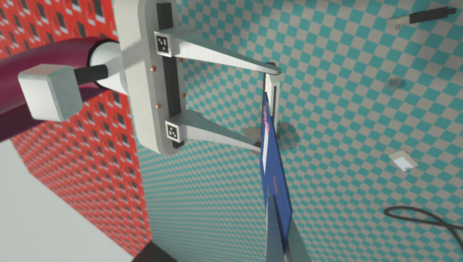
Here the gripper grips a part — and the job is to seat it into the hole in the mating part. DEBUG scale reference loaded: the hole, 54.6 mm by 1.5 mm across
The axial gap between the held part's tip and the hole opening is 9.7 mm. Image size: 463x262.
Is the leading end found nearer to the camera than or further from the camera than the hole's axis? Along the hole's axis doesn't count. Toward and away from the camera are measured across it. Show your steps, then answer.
Leading end at [262, 130], hole at [272, 125]
Gap along the axis ≈ 9.7 mm
Pushed straight in, it lands at [261, 123]
Its miss has a component of 4.0 px nearer to the camera
Scale that way ≈ 1.34 px/mm
Offset = 4.0 / 1.34 = 3.0 mm
So: nearer
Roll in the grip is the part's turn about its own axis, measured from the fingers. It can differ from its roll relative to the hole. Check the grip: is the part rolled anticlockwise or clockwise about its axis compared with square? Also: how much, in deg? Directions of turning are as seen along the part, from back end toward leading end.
0°
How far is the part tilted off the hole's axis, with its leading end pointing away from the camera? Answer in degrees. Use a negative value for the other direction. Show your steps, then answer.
If it were straight, the part would be seen about 29° from end-on
It's seen about 35° from end-on
Its back end leans 35 - 29 = 6° further from the camera, so its leading end points nearer to the camera
So: -6
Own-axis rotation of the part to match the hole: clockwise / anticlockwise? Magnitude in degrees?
anticlockwise, 1°
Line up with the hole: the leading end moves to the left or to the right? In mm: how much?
right, 6.9 mm
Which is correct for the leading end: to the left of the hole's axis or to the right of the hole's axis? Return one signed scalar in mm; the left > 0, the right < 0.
6.9
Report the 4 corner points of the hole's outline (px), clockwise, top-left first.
[274, 87], [276, 87], [271, 158], [269, 158]
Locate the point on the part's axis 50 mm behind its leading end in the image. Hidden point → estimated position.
[272, 188]
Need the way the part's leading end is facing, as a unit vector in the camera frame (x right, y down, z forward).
[0.00, -0.57, 0.82]
